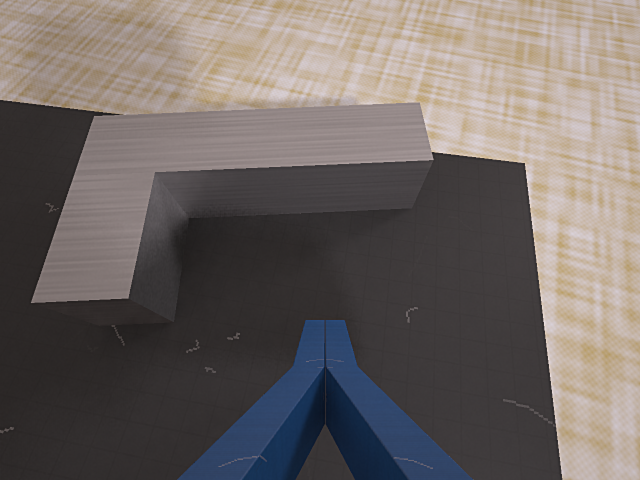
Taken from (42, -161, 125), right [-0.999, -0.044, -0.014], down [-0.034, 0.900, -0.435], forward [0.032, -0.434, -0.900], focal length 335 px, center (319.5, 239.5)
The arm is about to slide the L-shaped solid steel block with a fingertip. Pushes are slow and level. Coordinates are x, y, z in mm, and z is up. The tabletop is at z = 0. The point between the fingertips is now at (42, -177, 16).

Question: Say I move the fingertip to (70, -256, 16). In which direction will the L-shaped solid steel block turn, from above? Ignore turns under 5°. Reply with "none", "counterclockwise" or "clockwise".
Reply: counterclockwise
